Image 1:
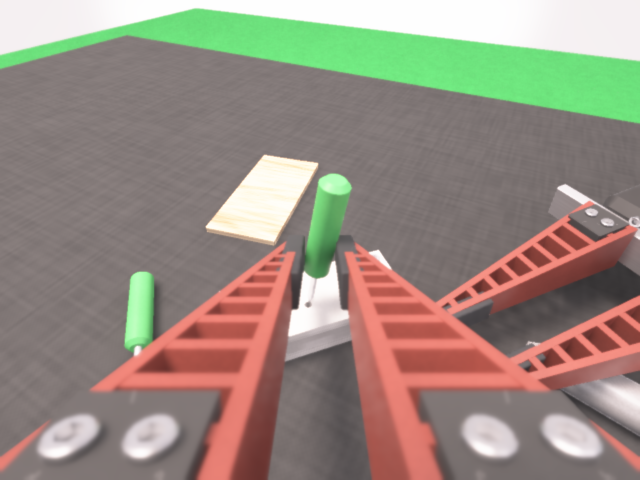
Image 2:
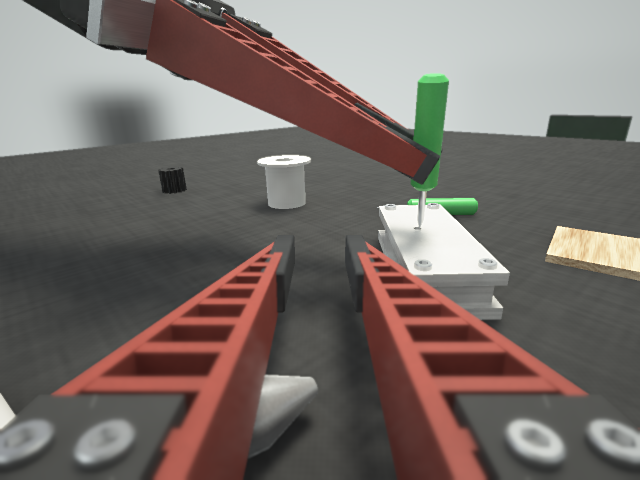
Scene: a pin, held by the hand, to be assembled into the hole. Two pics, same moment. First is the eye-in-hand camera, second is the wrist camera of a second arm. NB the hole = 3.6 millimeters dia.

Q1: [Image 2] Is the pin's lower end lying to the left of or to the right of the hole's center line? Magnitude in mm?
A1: Right, 1.0 mm
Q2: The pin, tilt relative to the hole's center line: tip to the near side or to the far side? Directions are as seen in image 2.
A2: Far side
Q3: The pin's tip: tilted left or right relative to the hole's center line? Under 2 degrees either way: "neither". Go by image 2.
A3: neither
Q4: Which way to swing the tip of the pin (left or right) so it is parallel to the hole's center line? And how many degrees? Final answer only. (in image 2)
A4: Right, 1 degree
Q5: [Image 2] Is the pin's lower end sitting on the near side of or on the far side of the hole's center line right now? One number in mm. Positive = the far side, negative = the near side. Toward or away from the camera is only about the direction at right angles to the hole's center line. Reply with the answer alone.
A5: -0.5
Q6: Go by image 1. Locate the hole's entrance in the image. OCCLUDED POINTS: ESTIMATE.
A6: (308, 304)
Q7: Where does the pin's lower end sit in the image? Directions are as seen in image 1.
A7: (309, 302)
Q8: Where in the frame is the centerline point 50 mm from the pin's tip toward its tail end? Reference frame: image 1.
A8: (328, 216)
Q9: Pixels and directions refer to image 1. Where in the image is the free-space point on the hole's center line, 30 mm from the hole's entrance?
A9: (306, 258)
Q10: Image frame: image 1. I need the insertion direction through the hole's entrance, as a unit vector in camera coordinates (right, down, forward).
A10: [0.00, 0.74, 0.68]
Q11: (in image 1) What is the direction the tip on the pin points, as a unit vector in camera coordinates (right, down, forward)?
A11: [-0.16, 0.75, 0.65]
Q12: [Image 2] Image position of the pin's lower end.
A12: (419, 228)
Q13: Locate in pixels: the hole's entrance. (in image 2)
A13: (417, 228)
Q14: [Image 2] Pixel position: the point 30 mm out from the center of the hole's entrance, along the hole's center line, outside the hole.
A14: (422, 164)
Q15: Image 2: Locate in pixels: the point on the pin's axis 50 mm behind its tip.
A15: (429, 118)
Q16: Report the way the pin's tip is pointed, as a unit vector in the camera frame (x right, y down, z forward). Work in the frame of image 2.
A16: [0.06, 0.85, 0.52]
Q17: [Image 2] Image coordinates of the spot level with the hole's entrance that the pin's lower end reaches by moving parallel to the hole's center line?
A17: (419, 228)
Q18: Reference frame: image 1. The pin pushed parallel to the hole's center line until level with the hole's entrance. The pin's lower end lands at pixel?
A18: (309, 302)
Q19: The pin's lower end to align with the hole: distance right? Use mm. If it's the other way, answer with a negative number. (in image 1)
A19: -0.4
